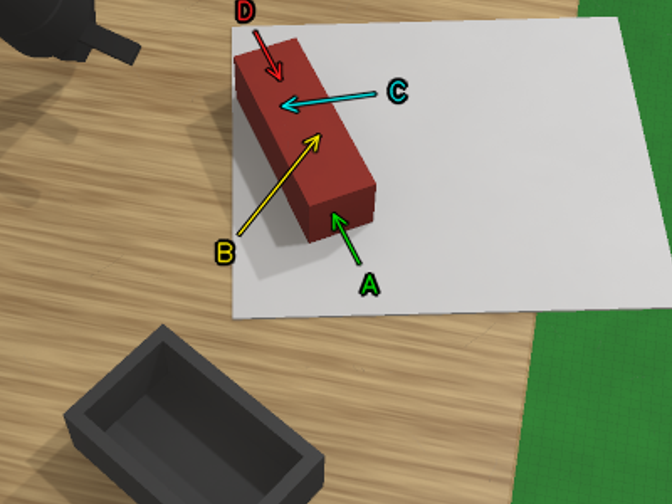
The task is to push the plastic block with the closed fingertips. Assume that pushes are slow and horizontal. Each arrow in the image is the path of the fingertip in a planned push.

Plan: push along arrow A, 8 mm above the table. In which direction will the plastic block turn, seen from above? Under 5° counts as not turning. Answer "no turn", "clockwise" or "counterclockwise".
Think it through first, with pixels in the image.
The push goes from (359, 263) to (333, 214).
In the image, it goes mostly up.
The center of mass is at (302, 138). Projected to the push's height, it's at (302, 149).
The push's line passes through the center of mass.
Pushing up, through the center of mass, slides it with almost no turn.
Answer: no turn
